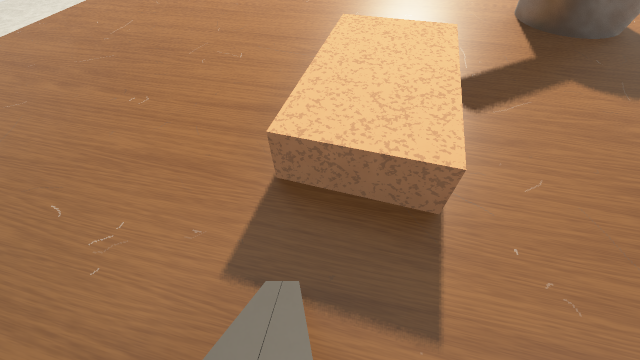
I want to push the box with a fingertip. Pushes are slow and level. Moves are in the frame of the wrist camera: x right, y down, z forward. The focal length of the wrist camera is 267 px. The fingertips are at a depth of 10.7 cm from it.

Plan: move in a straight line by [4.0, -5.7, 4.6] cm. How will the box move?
It slides along with almost no turn.

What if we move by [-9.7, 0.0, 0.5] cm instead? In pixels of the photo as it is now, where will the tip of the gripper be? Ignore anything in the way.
[55, 285]
